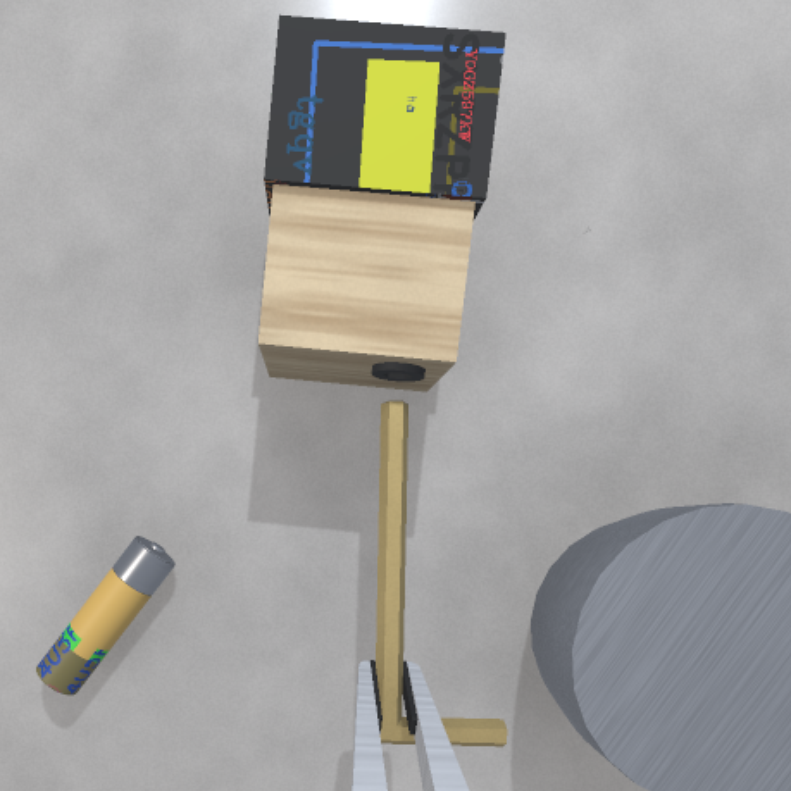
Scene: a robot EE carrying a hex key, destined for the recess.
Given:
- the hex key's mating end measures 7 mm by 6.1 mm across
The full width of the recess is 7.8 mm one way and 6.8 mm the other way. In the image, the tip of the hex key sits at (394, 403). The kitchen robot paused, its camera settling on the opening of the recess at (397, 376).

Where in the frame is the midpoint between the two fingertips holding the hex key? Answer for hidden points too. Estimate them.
(387, 668)
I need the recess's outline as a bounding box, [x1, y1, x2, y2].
[383, 372, 412, 379]
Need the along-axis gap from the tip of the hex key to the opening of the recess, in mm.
6.8
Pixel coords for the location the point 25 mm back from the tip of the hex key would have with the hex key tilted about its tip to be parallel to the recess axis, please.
(383, 501)
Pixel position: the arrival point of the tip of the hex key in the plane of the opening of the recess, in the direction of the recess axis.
(397, 376)
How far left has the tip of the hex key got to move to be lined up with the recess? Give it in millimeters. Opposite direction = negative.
0.0
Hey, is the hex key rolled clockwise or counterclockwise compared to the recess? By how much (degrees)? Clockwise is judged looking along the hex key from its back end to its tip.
Hard to tell from this view: somewhere between 13 degrees clockwise and 16 degrees counterclockwise. A closer look or another angle would help.
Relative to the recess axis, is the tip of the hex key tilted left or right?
left
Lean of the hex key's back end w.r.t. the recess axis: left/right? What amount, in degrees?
5 degrees right
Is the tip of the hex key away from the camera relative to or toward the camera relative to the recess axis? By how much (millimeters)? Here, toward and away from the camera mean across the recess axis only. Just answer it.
0.0 mm
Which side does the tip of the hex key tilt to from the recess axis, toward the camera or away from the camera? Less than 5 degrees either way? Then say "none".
none
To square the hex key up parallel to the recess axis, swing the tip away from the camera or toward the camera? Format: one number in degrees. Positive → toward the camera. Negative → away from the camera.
3
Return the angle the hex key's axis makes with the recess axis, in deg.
6
